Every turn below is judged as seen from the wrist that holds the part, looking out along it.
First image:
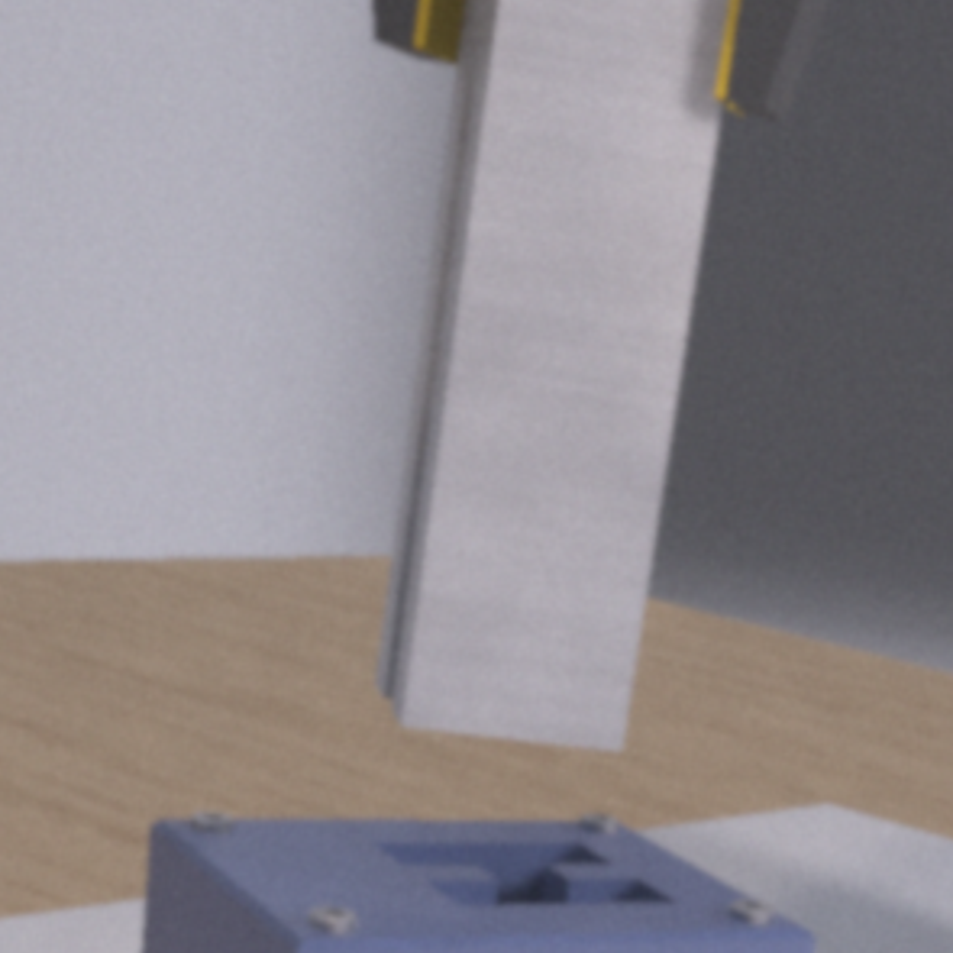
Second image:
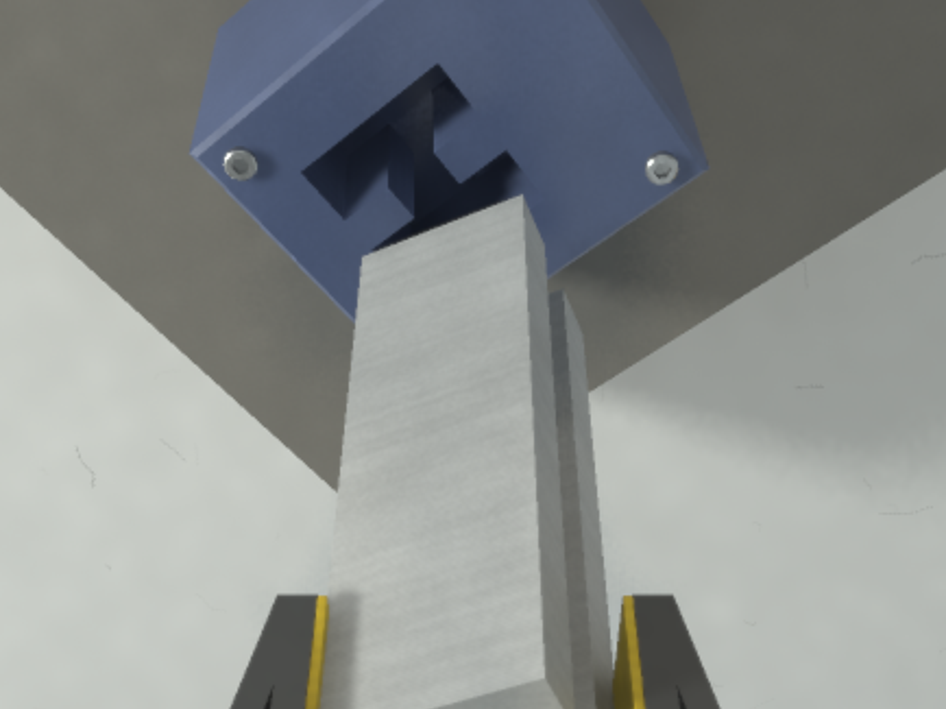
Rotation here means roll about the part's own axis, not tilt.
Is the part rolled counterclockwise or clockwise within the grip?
Counterclockwise

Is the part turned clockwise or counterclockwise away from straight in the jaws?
Counterclockwise
